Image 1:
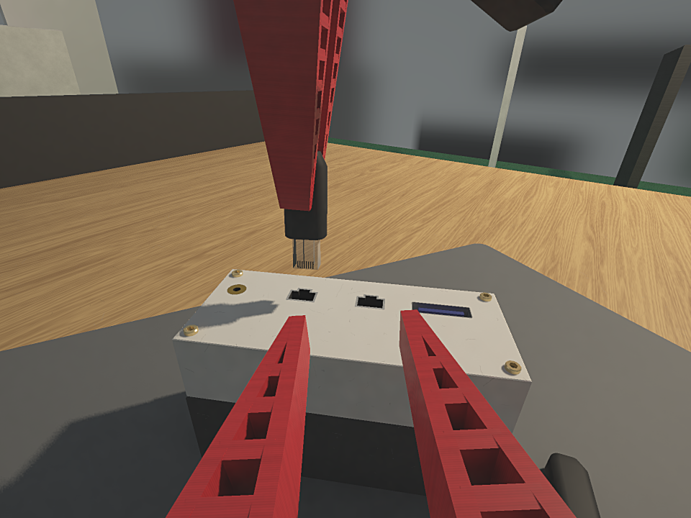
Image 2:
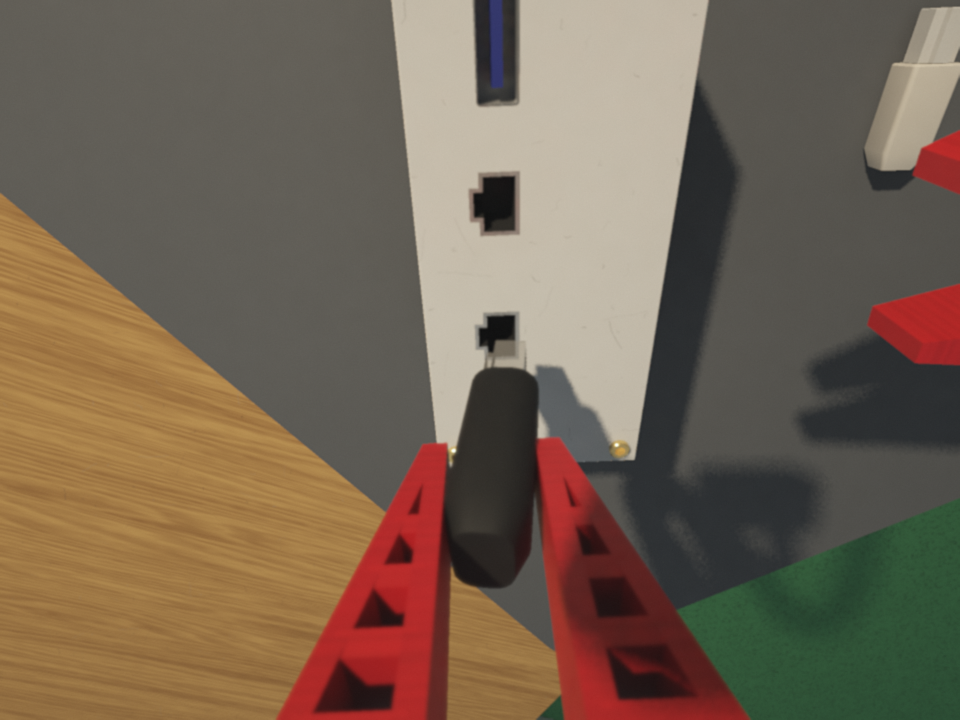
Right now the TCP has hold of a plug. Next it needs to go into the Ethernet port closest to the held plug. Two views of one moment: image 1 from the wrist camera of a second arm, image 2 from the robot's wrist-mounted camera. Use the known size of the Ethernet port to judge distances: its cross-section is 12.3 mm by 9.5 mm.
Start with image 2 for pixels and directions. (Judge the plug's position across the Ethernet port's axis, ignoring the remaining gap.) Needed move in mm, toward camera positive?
-3.1 mm
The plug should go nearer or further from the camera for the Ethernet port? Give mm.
Further, 3.1 mm.
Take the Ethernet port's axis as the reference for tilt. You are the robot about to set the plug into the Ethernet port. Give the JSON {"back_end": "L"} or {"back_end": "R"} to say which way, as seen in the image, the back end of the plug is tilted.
{"back_end": "L"}
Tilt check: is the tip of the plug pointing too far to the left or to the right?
right
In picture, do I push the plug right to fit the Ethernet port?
No
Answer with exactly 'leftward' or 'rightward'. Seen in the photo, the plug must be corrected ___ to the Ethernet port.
leftward
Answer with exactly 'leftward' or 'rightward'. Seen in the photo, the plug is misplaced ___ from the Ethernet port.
rightward
